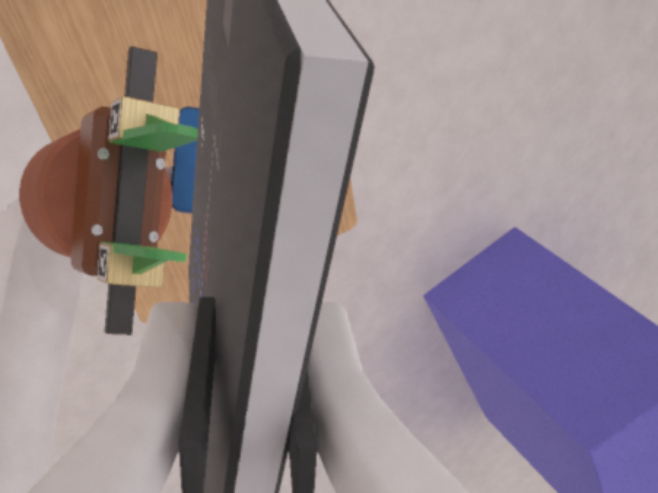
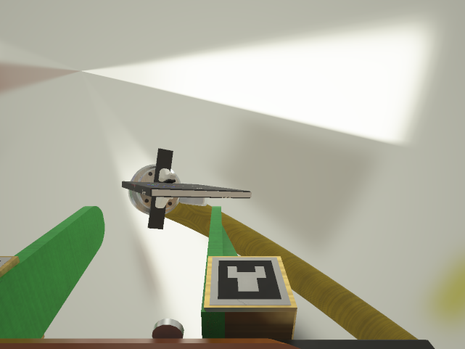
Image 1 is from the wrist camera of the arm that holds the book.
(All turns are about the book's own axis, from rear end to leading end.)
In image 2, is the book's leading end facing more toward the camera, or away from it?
Toward
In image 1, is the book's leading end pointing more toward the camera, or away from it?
Away
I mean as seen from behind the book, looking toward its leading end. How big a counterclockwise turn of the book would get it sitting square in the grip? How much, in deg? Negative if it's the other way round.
7
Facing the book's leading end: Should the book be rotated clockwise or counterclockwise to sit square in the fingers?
Clockwise
